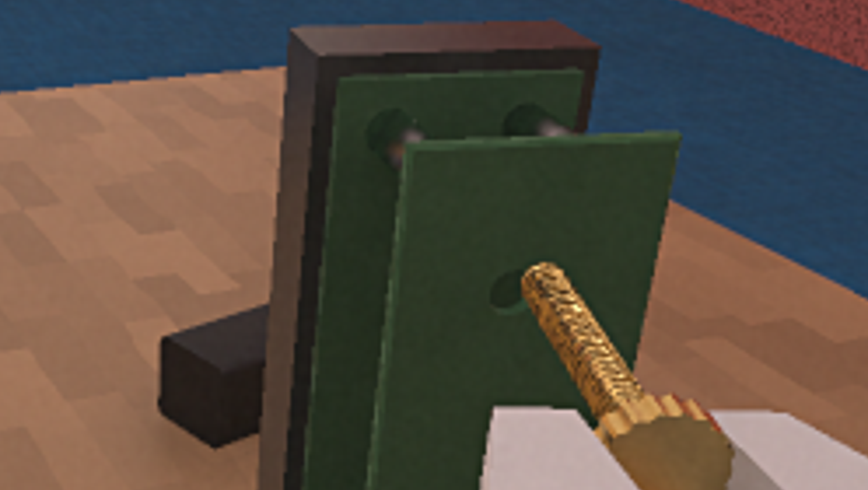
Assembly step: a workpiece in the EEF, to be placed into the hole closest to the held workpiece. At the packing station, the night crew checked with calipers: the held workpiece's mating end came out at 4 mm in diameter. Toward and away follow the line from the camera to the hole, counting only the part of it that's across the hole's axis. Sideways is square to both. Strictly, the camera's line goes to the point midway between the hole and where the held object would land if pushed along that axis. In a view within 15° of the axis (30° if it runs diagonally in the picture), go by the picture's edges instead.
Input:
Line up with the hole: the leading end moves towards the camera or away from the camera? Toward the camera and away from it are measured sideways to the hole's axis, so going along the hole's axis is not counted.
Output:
away
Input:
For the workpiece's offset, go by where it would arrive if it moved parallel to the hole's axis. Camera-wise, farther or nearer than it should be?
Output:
Nearer
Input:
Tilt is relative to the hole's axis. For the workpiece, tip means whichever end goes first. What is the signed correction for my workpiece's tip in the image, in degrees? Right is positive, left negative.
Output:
-6°
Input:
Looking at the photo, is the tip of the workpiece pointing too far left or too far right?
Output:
It's pointing too far right.
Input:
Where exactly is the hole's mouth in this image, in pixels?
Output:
(513, 292)
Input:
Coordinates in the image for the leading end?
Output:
(542, 282)
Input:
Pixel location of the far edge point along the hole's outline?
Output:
(527, 307)
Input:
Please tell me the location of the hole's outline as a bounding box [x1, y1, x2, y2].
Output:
[489, 270, 536, 315]
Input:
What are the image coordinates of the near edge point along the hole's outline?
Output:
(498, 278)
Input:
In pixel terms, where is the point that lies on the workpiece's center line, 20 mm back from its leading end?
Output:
(610, 390)
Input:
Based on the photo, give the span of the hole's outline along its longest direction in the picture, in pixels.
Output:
51
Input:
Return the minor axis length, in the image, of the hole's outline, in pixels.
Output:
41
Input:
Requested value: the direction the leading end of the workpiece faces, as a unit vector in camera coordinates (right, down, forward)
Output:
[0.02, -0.47, 0.88]
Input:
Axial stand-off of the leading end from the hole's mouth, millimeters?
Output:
5 mm
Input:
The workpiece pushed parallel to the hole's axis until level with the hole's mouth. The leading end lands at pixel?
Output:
(517, 258)
